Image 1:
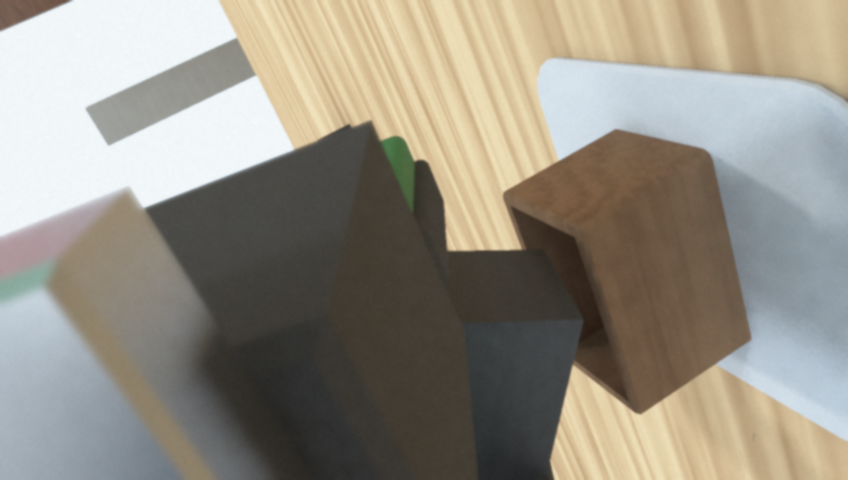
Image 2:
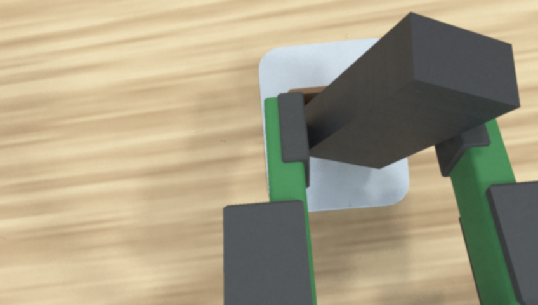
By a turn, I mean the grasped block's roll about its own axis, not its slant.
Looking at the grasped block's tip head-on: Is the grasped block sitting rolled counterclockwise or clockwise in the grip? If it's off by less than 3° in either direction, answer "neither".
Counterclockwise

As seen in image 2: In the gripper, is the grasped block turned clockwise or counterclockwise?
Clockwise

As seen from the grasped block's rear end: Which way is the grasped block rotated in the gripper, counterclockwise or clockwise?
Clockwise
